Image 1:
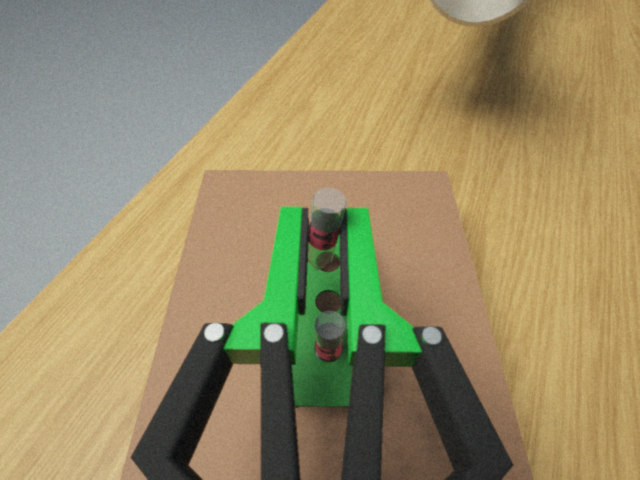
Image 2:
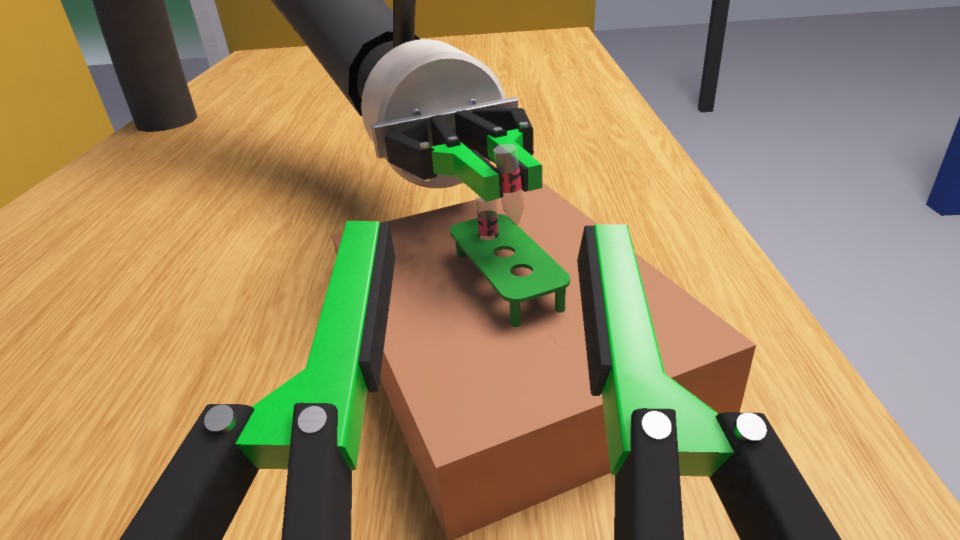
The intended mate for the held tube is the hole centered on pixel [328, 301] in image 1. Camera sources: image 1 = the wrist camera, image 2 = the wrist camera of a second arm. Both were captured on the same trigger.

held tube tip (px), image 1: (317, 267)
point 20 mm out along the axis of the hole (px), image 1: (329, 276)
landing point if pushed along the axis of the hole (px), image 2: (517, 254)
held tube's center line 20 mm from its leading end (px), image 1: (322, 237)
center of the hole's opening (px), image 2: (504, 251)
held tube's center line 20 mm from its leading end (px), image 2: (510, 187)

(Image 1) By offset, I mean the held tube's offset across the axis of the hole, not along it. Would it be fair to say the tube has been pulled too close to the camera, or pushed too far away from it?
pushed
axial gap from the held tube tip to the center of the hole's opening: 17 mm
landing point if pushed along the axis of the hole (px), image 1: (317, 289)
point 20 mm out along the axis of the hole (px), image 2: (502, 216)
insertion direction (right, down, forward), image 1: [0.00, 0.60, 0.80]

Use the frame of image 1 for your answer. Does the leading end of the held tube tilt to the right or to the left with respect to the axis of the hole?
left

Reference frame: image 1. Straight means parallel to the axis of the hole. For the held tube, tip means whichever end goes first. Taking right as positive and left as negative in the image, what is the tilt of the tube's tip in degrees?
-5.9°
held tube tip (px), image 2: (516, 223)
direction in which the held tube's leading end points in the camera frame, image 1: [-0.10, 0.59, 0.80]

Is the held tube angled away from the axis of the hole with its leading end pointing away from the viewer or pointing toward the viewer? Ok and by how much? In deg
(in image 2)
1.9 deg away

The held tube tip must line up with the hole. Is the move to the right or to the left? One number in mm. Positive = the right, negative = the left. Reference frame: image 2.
-6

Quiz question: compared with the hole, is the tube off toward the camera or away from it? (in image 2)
Toward it
